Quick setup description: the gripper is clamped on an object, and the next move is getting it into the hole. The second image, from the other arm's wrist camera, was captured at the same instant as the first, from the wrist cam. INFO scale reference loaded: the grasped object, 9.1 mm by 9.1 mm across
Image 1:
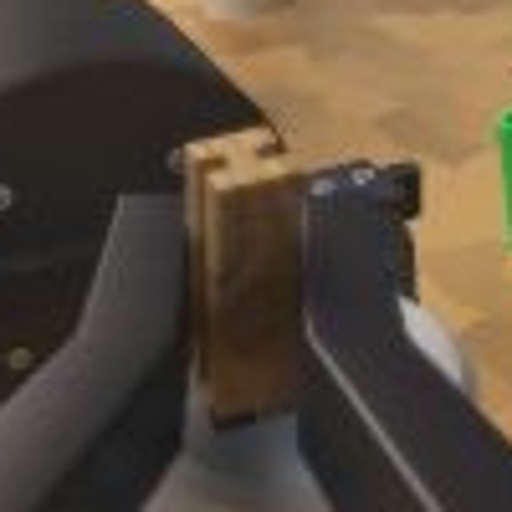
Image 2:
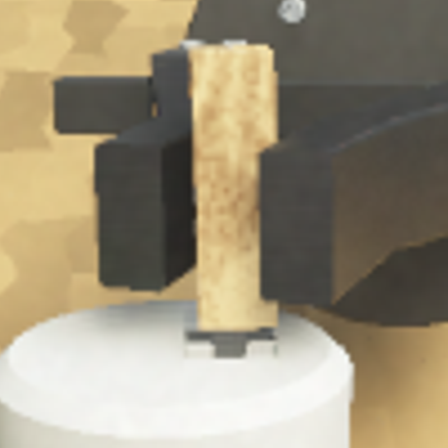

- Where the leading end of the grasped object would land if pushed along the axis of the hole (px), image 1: [240, 400]
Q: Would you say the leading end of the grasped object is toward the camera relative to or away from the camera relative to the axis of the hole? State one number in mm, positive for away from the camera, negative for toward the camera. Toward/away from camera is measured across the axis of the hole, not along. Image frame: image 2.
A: 1.2
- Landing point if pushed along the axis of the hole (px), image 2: [236, 338]
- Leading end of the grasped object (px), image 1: [240, 383]
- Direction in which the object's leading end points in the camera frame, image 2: [0.06, 0.99, 0.15]
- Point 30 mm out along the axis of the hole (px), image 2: [224, 88]
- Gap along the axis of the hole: 2.8 mm
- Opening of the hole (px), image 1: [244, 392]
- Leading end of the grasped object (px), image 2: [236, 316]
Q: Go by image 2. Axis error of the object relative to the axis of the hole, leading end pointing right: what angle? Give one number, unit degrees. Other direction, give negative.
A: 0.0
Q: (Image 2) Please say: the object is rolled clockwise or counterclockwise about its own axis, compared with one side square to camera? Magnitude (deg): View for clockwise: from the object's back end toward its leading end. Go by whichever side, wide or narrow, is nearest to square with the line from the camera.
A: Can't tell exactly from this view: probably between 19.0° clockwise and 9.0° counterclockwise. I'd look again from closer, or from another side.
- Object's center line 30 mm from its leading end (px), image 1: [242, 169]
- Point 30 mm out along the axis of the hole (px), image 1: [246, 184]
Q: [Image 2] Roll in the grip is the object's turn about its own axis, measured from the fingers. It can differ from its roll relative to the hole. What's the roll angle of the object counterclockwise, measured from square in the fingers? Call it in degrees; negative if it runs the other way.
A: 22.7
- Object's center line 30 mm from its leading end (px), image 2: [230, 63]
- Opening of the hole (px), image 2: [229, 342]
